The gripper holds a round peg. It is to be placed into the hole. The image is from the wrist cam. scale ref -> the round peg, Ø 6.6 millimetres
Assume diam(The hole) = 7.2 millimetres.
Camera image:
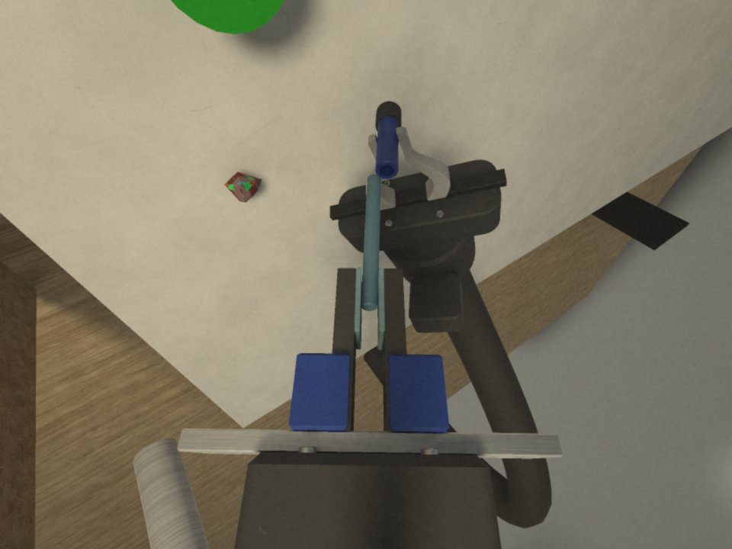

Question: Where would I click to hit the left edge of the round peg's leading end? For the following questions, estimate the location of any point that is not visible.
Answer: (368, 178)
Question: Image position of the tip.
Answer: (374, 178)
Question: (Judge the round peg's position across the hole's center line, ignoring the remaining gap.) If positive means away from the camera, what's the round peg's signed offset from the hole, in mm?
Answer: +4.7 mm
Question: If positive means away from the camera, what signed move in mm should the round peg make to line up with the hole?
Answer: -4.7 mm
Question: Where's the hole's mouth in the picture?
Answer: (386, 170)
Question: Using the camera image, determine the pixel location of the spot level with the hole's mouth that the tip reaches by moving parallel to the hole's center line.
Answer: (374, 178)
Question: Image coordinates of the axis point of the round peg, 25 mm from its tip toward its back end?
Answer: (372, 217)
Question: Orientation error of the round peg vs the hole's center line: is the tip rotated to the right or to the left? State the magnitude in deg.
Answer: Left, 1°
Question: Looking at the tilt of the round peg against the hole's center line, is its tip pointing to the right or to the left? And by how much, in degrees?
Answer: Left, 1°
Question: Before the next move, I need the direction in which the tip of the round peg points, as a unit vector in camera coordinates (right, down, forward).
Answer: [0.04, -0.85, 0.52]
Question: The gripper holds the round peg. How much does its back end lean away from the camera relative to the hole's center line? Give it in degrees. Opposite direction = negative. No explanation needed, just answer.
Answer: 1
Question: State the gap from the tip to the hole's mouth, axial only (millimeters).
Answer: 0.5 mm
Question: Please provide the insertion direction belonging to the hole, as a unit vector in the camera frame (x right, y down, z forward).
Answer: [0.06, -0.84, 0.54]
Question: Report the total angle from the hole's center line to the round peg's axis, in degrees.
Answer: 2°
